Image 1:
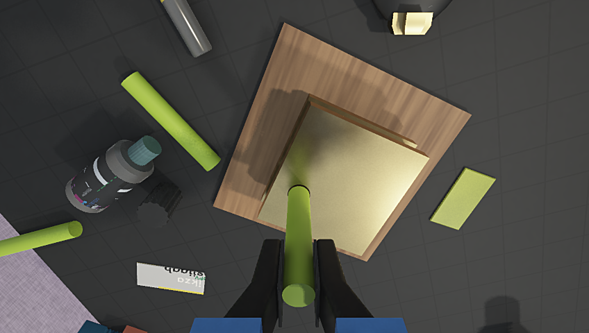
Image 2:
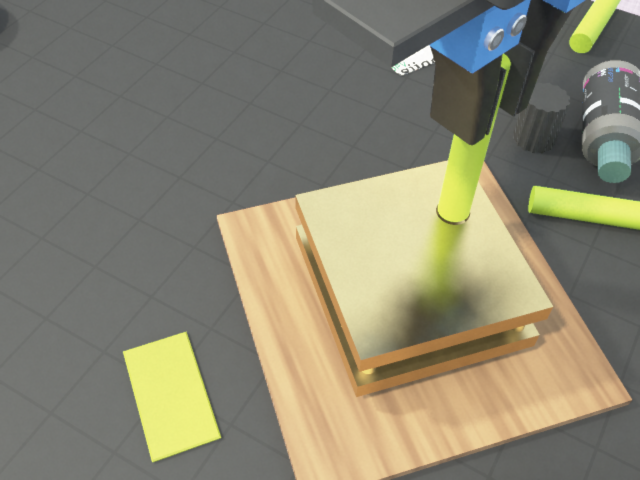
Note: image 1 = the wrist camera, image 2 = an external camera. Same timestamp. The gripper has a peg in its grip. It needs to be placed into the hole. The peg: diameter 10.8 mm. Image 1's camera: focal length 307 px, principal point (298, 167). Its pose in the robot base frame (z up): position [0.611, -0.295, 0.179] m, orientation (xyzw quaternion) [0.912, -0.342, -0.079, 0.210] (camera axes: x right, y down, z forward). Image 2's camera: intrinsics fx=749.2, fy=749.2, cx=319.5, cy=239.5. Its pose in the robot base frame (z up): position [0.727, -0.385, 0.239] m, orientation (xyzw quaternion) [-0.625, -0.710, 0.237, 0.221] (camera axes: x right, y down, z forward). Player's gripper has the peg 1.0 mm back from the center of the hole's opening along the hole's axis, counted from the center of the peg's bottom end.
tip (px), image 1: (298, 195)
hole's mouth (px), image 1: (298, 194)
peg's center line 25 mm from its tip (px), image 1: (298, 225)
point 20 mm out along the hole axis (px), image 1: (298, 217)
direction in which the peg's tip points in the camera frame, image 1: [0.00, -0.44, 0.90]
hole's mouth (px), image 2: (453, 211)
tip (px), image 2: (453, 209)
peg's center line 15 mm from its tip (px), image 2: (461, 179)
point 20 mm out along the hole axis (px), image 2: (463, 171)
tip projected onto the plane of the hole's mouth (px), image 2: (453, 211)
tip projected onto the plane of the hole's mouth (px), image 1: (298, 194)
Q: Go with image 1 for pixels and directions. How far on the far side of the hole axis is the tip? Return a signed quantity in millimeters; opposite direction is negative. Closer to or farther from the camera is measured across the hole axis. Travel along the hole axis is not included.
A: 0
